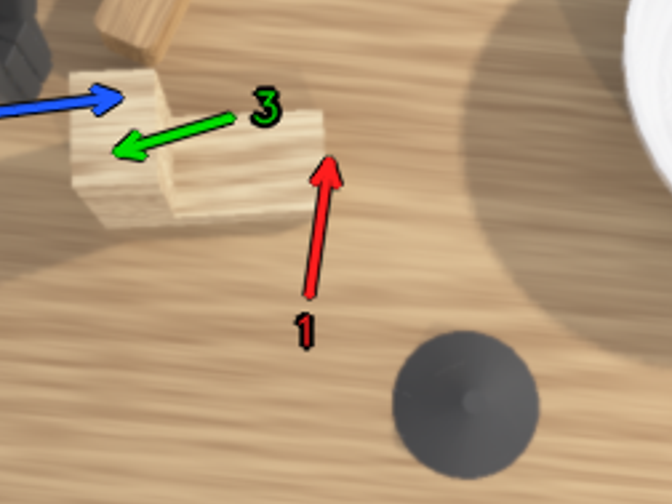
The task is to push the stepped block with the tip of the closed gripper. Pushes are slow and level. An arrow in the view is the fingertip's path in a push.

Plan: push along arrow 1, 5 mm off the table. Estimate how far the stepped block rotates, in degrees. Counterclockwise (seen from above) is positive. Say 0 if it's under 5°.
29
